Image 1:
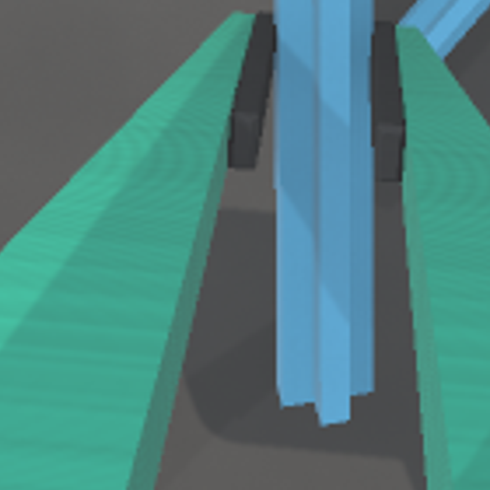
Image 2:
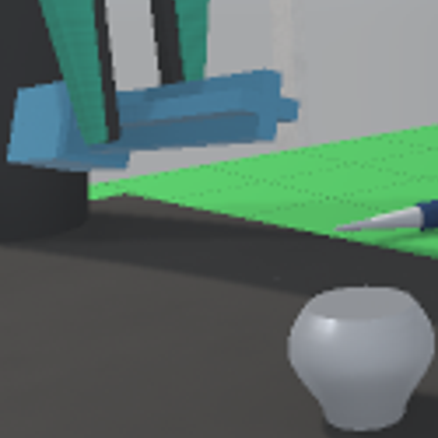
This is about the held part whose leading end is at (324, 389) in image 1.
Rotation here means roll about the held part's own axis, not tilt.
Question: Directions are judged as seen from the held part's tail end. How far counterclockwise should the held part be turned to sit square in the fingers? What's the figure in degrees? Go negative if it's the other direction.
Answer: -15

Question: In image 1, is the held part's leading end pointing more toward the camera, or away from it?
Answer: away

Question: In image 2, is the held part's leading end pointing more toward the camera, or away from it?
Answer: toward
